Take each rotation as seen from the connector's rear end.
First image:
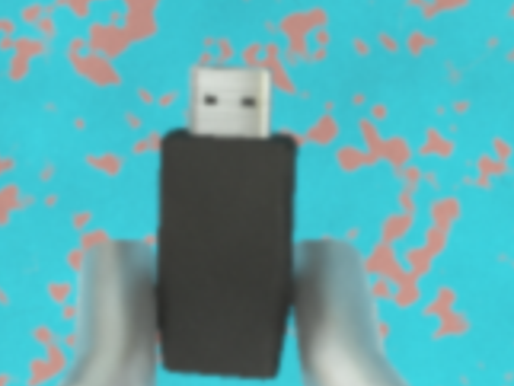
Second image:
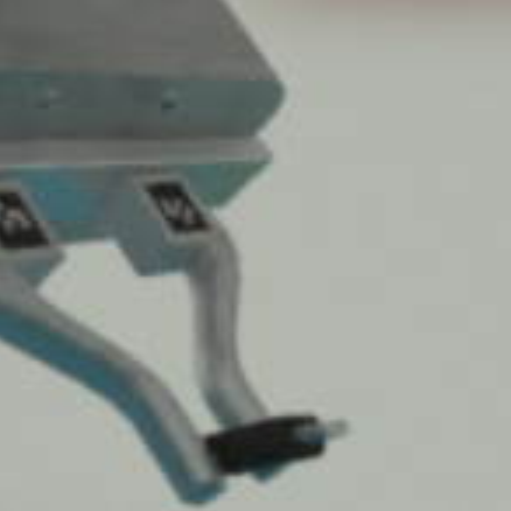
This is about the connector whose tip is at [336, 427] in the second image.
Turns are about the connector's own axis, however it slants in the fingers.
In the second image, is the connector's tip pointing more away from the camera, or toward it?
Toward

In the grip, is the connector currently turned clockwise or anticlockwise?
Anticlockwise
